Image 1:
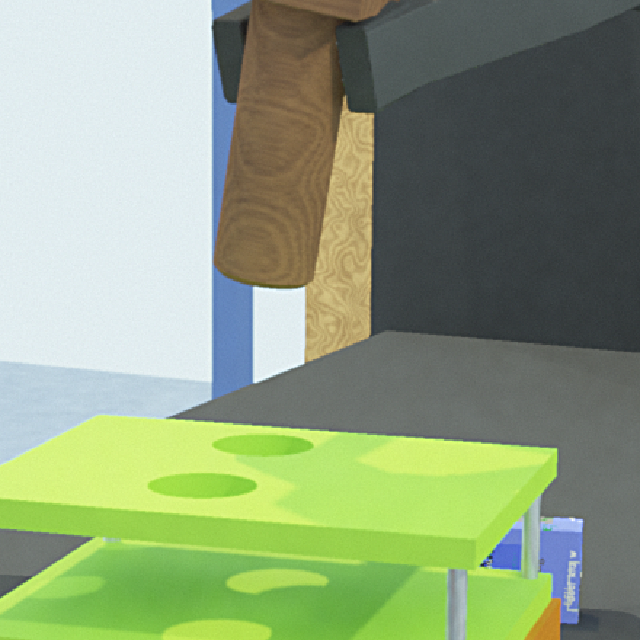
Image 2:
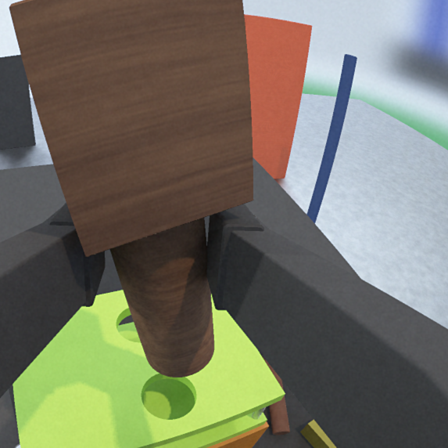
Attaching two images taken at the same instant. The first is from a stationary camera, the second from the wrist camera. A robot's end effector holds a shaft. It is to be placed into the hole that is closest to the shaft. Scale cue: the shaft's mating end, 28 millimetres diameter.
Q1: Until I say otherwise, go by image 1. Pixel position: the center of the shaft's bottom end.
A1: x=262, y=276

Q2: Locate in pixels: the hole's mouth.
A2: x=263, y=444

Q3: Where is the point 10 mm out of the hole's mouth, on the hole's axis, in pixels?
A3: x=263, y=409

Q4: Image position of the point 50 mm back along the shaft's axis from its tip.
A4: x=291, y=95

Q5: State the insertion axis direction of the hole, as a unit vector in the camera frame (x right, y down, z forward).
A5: [-0.02, 0.96, 0.27]

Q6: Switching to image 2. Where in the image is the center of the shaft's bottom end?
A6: x=180, y=350

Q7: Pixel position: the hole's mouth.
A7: x=168, y=395

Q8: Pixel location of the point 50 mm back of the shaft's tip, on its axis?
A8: x=161, y=259

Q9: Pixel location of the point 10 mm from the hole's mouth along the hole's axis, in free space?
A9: x=170, y=386

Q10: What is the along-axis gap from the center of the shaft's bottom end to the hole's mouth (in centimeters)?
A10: 4.6 cm

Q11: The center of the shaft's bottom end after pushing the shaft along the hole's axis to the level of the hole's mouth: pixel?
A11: x=173, y=398

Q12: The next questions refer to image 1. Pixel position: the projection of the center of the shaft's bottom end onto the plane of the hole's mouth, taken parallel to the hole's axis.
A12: x=261, y=442

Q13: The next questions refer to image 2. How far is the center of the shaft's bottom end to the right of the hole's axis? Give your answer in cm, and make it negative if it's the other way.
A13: +0.3

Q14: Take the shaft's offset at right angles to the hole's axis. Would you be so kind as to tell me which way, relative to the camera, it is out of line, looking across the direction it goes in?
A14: Toward the camera

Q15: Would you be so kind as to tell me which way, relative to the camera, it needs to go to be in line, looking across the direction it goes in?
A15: Away from the camera

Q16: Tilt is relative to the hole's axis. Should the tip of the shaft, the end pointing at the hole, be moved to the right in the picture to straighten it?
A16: No

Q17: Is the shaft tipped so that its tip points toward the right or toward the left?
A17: Its tip points toward the right.

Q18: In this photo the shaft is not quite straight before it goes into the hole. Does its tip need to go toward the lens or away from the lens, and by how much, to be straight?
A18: Toward the lens, 2°

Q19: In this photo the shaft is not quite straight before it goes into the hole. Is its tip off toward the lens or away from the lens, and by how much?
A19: Away from the lens, 2°

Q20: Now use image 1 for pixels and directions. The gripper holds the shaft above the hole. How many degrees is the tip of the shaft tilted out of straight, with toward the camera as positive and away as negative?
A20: -6°

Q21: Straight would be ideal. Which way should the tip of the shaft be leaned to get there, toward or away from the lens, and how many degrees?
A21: Toward the lens, 6°
